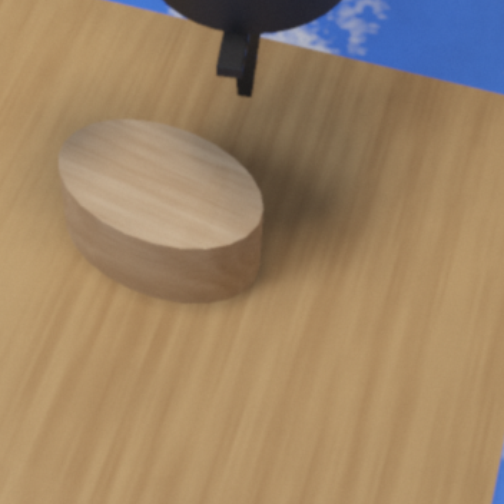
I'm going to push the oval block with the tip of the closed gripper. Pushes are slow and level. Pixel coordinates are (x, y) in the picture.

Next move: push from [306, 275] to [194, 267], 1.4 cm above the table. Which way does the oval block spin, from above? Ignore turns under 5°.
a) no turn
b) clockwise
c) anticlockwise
b
